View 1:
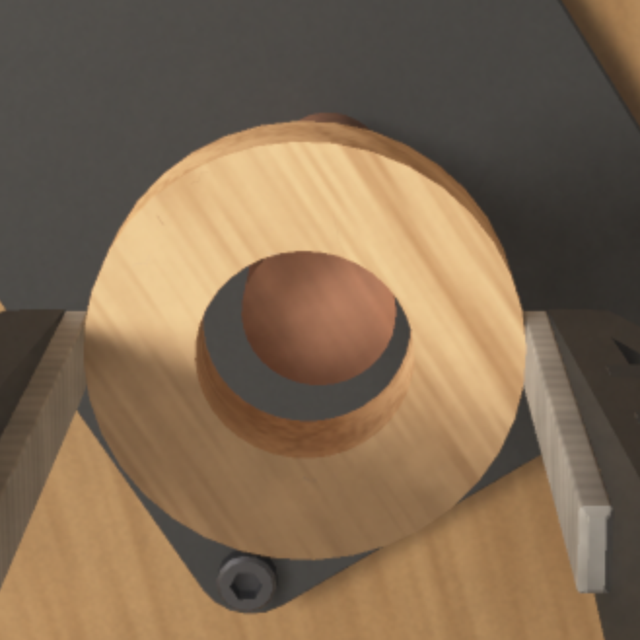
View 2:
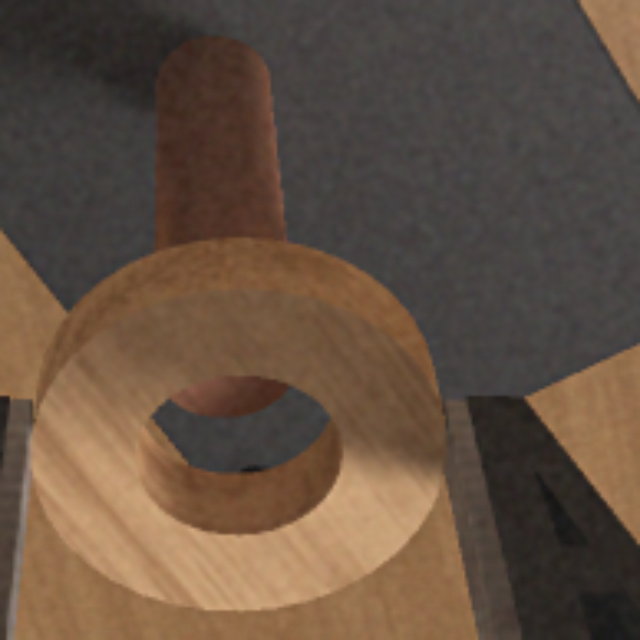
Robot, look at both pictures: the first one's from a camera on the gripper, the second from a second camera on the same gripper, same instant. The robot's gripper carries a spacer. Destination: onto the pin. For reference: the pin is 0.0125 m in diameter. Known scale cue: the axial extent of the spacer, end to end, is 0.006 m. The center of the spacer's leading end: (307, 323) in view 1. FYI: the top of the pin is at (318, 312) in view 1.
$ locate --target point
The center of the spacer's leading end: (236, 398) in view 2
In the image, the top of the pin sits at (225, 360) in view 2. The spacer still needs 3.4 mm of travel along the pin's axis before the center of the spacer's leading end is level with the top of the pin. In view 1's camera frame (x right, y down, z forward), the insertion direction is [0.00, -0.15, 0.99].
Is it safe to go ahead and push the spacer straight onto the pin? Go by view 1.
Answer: Yes. It's lined up and straight, so push it straight on.
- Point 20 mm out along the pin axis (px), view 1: (310, 432)
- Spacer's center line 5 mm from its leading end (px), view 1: (305, 351)
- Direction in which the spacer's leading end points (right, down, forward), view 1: [0.00, -0.15, 0.99]
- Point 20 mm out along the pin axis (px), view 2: (235, 579)
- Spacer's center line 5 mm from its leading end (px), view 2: (239, 448)
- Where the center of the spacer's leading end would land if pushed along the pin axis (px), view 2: (234, 365)
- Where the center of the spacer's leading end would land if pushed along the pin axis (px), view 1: (308, 306)
